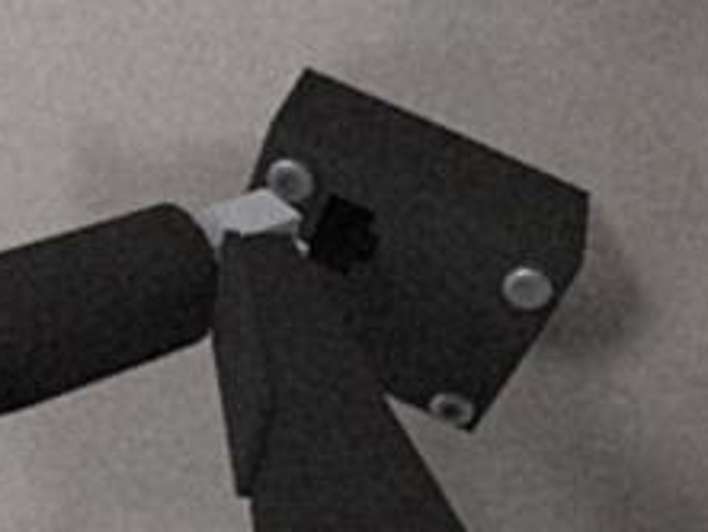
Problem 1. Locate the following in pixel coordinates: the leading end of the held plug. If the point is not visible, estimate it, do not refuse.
(276, 239)
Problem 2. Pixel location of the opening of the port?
(338, 235)
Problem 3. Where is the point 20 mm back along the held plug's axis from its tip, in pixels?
(146, 285)
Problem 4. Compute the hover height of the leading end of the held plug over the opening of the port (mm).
11.4
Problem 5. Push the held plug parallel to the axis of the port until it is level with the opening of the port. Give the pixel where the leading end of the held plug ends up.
(301, 192)
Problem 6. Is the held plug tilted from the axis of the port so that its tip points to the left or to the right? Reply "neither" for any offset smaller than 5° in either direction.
right
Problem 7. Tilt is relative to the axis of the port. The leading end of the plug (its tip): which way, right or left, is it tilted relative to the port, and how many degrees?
Right, 32°
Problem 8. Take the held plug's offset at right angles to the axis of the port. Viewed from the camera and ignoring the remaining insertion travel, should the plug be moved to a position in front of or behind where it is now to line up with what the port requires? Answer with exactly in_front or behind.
behind
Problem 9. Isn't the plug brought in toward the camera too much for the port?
Yes
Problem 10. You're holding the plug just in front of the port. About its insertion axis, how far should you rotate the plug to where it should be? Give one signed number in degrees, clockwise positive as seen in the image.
+9°
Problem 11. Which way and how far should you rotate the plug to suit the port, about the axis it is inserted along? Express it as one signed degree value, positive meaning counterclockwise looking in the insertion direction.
-9°
